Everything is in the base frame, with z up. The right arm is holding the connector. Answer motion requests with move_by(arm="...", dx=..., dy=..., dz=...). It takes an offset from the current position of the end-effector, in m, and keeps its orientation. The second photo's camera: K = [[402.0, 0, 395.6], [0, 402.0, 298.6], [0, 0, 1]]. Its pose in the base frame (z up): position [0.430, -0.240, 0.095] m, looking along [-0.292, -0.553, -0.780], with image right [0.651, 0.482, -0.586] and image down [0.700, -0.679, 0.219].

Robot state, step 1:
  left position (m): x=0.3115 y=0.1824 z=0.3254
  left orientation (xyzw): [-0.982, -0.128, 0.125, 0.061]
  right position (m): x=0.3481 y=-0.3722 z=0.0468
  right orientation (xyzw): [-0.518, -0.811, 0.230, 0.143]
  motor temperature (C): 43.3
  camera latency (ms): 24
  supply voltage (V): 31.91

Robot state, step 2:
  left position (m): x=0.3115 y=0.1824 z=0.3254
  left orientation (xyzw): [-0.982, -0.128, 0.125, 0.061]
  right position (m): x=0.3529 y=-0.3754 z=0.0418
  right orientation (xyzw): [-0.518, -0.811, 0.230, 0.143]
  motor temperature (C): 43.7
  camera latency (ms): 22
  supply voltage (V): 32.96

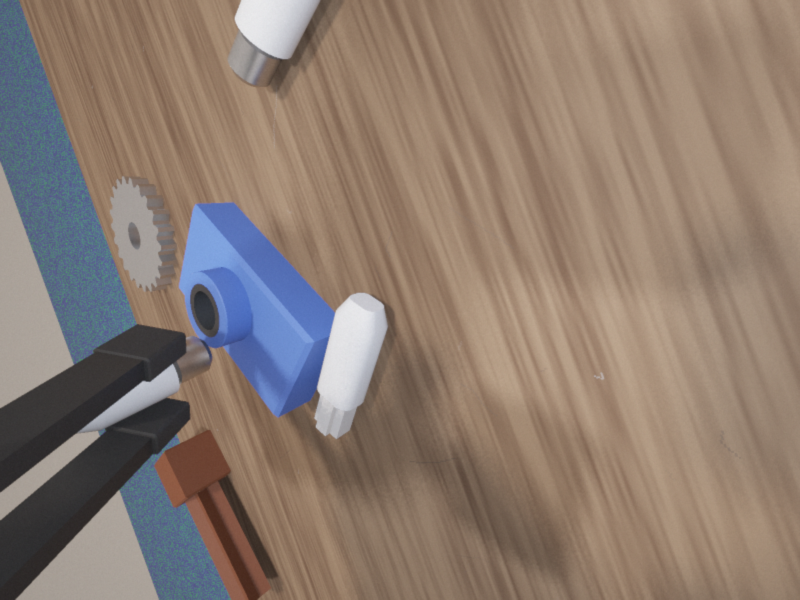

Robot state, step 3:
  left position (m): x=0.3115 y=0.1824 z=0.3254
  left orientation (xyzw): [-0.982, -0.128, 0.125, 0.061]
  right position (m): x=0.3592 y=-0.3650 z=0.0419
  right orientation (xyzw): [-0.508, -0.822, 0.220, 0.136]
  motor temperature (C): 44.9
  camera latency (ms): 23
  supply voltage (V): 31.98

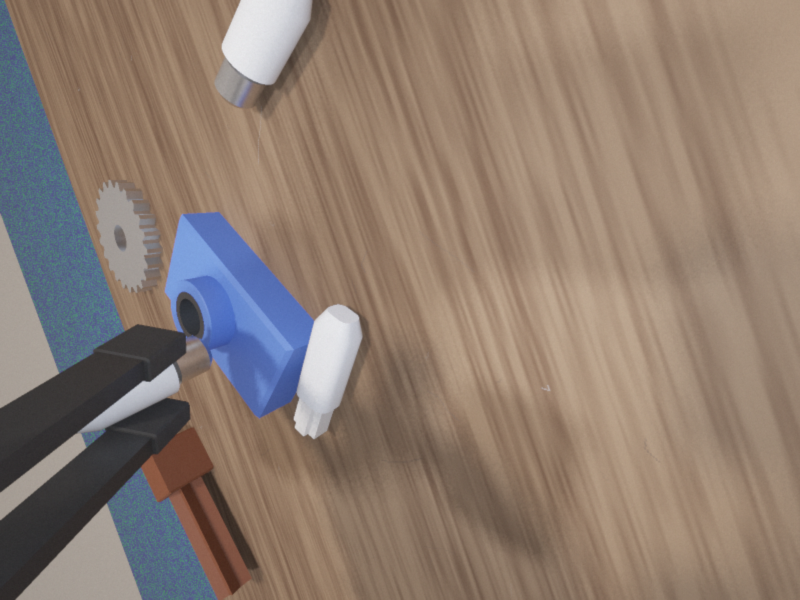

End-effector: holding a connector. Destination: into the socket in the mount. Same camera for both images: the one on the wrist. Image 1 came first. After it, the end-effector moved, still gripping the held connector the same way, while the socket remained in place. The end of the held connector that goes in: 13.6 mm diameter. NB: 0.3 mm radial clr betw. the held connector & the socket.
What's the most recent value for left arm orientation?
[-0.982, -0.128, 0.125, 0.061]

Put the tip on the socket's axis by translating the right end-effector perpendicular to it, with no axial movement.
move_by(arm="right", dx=-0.0158, dy=0.0001, dz=0.0000)
